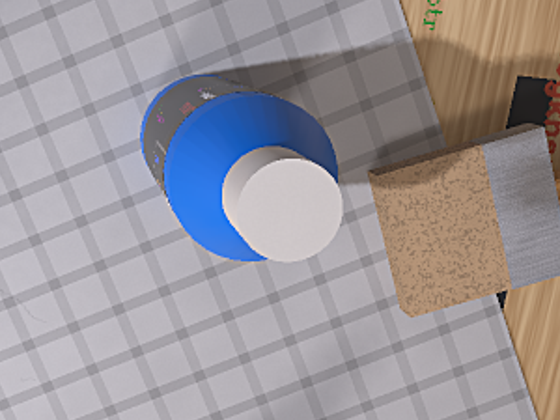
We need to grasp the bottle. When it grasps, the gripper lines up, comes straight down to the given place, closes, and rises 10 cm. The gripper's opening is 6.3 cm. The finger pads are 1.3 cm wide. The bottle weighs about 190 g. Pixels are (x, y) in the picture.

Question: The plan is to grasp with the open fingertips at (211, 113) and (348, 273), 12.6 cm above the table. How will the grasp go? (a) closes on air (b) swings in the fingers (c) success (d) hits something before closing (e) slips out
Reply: c
